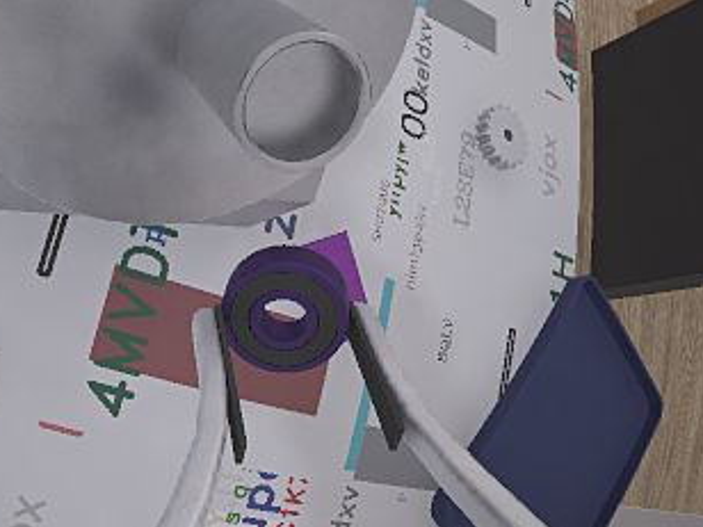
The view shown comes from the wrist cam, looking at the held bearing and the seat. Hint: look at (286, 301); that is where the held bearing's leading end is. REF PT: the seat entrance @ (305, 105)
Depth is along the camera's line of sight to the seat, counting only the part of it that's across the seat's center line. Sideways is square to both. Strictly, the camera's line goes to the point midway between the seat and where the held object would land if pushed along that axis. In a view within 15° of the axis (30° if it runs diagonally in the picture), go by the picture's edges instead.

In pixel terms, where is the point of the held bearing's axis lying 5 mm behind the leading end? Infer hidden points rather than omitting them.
(284, 314)
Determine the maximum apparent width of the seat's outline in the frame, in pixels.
127 px
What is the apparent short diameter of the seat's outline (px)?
107 px
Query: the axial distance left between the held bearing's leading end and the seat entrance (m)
0.016 m
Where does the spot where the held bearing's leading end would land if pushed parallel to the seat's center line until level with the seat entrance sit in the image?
(258, 255)
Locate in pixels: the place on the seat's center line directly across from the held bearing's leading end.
(343, 139)
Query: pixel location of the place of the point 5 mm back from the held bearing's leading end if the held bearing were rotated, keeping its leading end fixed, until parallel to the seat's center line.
(296, 317)
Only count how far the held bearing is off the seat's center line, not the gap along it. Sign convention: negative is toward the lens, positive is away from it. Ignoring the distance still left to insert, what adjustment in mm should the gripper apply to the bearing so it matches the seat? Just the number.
-22
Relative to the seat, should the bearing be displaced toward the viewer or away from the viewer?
Toward the viewer
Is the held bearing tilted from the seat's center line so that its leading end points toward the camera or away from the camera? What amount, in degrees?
away, 23.2°
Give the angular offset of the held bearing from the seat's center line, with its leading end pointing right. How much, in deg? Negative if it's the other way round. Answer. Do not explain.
+15.9
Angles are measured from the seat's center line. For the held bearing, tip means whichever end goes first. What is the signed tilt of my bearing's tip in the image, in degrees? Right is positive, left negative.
15.9°
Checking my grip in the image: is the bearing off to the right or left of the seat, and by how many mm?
Left, 26 mm
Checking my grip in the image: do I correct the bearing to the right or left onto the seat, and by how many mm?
Right, 26 mm
